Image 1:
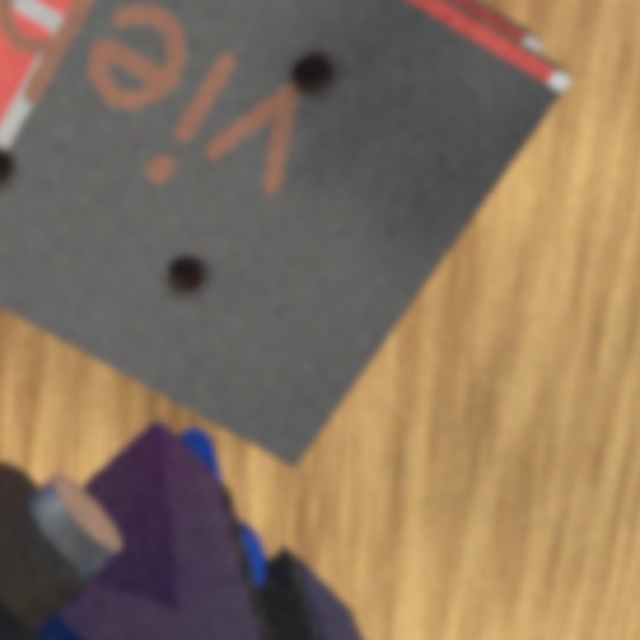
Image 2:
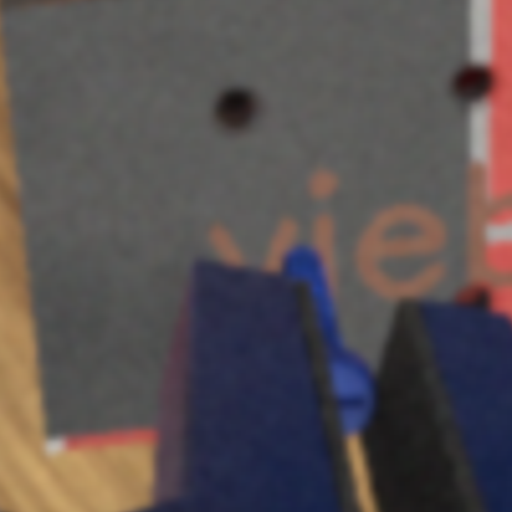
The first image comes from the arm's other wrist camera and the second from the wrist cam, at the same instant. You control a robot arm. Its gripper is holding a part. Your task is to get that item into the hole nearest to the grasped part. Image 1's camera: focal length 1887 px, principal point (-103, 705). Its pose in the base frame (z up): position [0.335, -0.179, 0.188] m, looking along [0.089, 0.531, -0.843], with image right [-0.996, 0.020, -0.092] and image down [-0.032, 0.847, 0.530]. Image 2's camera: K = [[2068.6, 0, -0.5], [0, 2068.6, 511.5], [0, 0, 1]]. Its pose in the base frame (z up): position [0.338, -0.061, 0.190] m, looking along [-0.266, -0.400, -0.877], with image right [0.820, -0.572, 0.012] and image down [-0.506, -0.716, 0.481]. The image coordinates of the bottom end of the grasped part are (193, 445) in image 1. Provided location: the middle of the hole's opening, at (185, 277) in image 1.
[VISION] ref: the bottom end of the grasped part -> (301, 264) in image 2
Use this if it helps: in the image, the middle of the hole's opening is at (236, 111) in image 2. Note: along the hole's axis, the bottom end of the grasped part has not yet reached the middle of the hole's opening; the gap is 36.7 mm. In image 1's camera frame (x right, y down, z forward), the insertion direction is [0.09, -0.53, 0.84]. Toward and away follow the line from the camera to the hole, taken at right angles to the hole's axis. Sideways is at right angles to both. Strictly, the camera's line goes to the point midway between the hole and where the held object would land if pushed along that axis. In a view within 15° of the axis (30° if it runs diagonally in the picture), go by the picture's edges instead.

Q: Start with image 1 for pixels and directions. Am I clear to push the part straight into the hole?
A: No. Tilt the part's rear end 4° to the left, pivoting on its tip. Move the part 0.8 mm to the right. Then push it straight in.
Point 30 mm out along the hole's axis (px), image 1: (199, 406)
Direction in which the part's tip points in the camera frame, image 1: [0.03, -0.52, 0.85]
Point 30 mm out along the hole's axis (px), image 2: (282, 238)
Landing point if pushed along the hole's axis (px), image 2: (241, 104)
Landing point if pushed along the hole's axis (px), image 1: (177, 280)
